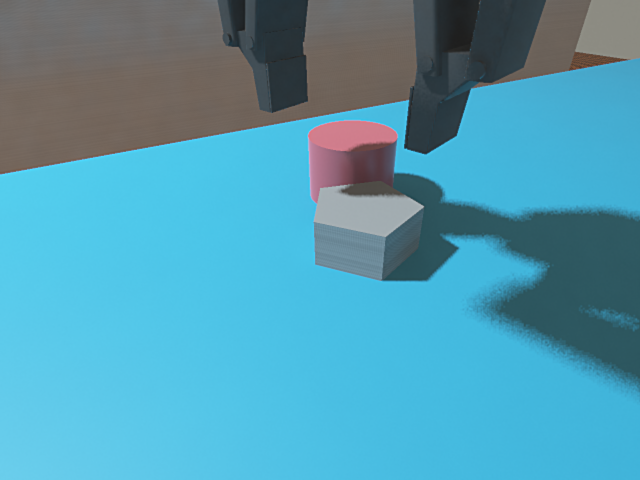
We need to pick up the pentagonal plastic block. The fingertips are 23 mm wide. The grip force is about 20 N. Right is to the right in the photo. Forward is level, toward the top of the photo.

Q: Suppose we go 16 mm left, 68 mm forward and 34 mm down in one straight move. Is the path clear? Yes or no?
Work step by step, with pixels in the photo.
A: Path of the gripper's tip: (348, 121) to (312, 142)
Height above the table: 66 mm to 32 mm
After 64 mm, a finger hits the cylinder at (378, 148).
Answer: No
